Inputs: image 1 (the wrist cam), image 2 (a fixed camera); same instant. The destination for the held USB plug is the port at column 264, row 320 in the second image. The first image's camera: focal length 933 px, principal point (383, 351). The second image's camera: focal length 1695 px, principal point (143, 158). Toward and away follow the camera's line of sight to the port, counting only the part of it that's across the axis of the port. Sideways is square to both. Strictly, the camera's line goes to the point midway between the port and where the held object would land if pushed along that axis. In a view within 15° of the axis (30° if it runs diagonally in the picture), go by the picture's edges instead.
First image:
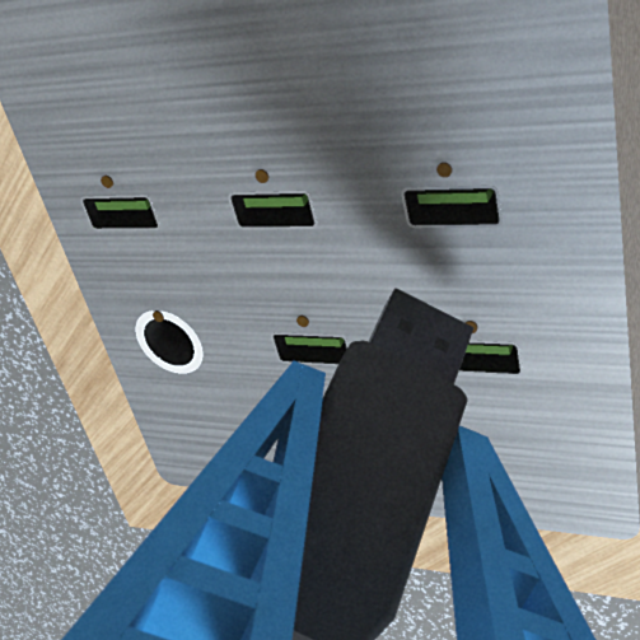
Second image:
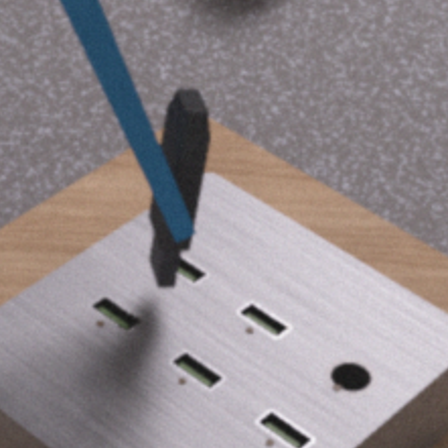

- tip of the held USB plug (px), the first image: (429, 316)
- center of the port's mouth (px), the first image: (311, 349)
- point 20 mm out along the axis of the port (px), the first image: (254, 428)
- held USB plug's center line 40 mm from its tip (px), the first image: (328, 566)
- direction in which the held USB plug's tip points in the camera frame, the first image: [0.30, -0.70, 0.64]
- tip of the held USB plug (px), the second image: (161, 274)
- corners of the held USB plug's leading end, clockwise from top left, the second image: (148, 260), (165, 260), (175, 288), (157, 288)
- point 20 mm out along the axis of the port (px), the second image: (269, 259)
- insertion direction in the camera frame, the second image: [-0.02, 0.78, 0.62]
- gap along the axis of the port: 7 mm
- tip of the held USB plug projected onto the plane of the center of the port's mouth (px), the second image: (160, 294)
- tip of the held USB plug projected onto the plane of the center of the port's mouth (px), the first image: (444, 289)
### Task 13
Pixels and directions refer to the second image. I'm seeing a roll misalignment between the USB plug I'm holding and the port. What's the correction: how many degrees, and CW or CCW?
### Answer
36° CCW
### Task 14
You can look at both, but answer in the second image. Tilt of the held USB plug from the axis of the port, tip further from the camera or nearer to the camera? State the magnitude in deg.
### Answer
nearer, 8°
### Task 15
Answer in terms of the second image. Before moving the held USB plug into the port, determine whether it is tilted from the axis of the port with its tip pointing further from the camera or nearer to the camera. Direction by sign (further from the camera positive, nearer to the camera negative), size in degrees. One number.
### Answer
-8
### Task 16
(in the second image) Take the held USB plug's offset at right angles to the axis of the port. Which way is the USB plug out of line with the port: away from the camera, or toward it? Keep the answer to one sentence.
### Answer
It is out of line away from the camera.
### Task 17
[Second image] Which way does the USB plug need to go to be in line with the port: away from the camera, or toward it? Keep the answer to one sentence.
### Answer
It needs to go toward the camera.
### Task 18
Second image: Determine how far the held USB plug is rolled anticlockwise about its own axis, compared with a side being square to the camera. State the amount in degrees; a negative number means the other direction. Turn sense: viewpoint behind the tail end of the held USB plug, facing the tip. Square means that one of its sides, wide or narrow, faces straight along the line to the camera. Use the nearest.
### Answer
17
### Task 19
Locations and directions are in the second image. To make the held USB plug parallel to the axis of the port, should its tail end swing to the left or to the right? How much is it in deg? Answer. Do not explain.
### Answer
left, 6°
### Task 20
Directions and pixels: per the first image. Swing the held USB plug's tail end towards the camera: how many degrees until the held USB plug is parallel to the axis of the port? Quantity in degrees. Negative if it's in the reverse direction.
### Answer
8
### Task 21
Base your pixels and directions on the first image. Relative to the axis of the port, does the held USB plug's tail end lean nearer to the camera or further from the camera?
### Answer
further
